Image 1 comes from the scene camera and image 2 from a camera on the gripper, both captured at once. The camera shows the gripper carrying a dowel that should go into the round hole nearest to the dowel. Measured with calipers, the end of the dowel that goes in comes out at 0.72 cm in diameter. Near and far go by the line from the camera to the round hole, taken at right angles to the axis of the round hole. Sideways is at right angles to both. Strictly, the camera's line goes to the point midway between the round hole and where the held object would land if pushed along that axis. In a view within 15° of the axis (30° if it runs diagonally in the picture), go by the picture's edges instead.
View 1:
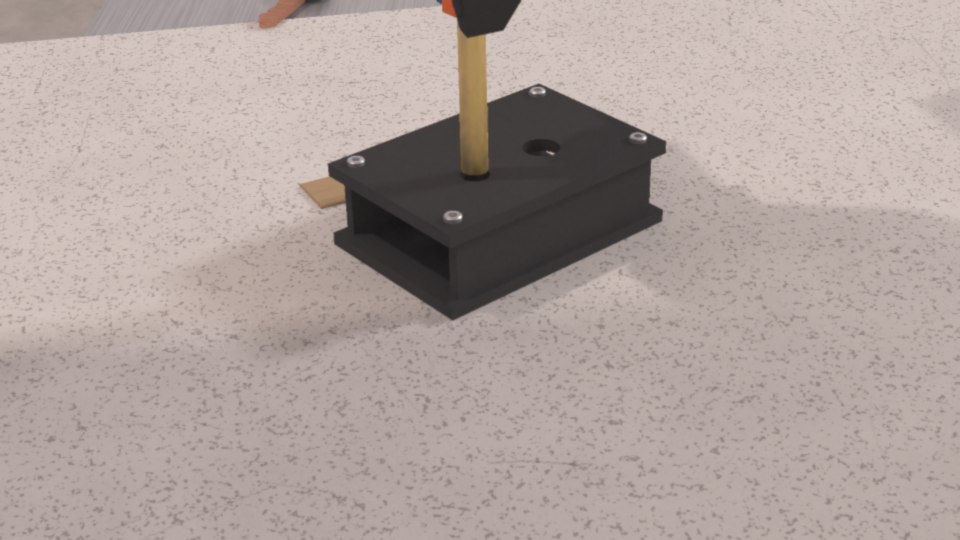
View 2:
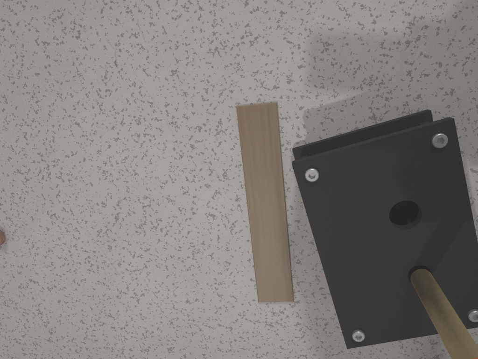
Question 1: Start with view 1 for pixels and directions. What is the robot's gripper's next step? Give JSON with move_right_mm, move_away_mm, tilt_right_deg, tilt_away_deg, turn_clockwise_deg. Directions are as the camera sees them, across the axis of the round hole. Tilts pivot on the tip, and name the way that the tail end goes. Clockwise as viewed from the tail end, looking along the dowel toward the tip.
{"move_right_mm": 0.0, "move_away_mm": 0.0, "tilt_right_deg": 0, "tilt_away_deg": 0, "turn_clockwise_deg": 0}
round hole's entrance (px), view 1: [475, 174]
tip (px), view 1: [474, 168]
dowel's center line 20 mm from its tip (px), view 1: [473, 99]
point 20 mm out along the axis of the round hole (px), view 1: [473, 105]
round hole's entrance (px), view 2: [419, 275]
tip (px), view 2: [421, 278]
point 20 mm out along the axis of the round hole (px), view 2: [439, 310]
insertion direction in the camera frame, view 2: [0.14, -0.28, 0.95]
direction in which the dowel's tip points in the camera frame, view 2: [0.14, -0.28, 0.95]
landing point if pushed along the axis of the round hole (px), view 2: [419, 275]
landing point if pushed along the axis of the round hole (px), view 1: [474, 174]

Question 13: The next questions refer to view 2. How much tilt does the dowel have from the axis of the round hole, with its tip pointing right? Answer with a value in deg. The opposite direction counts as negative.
0
